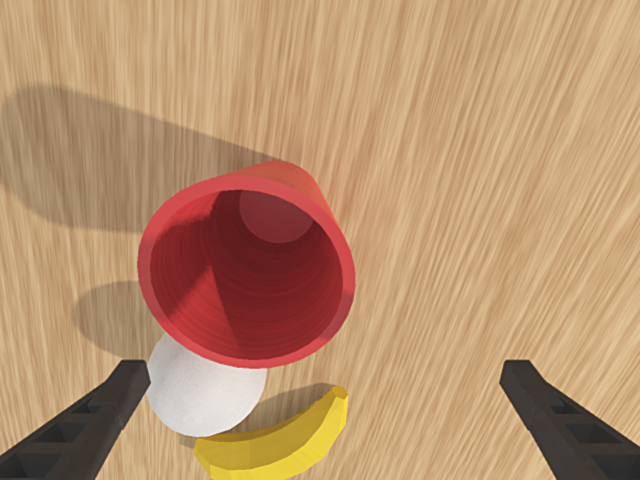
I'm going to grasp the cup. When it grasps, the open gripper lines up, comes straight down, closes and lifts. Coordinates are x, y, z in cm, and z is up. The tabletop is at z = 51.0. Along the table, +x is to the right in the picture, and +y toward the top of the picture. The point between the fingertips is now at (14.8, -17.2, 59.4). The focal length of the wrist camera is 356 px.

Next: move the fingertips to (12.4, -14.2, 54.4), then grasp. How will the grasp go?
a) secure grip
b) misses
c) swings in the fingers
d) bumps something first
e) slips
a
